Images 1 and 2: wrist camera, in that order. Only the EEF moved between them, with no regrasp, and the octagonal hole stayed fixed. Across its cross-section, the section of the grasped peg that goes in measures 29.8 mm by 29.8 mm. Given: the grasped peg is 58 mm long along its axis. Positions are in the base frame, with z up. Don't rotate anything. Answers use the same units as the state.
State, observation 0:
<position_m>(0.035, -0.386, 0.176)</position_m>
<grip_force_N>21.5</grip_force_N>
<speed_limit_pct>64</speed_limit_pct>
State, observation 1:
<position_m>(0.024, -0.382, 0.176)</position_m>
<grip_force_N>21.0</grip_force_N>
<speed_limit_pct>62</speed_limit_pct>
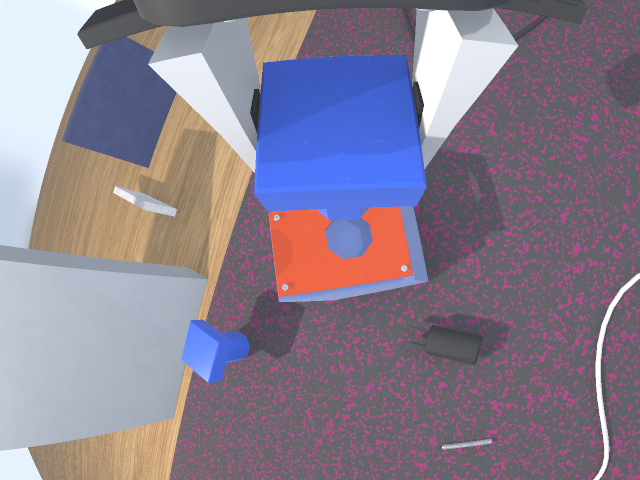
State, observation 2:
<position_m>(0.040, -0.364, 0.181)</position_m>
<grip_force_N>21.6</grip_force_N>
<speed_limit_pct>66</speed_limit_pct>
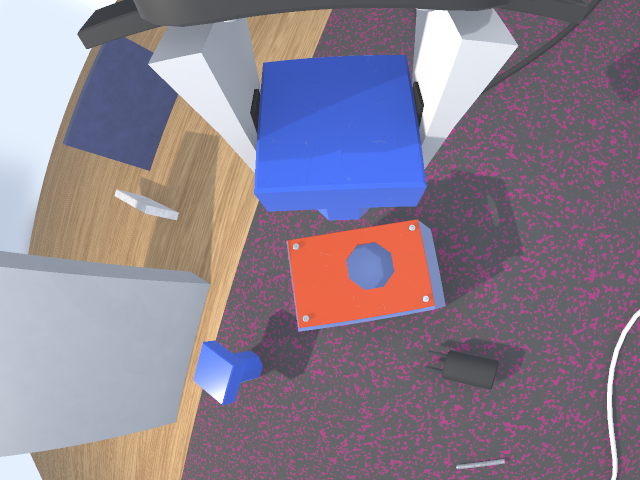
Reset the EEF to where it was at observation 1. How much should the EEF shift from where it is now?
(-0.016, -0.018, -0.005)
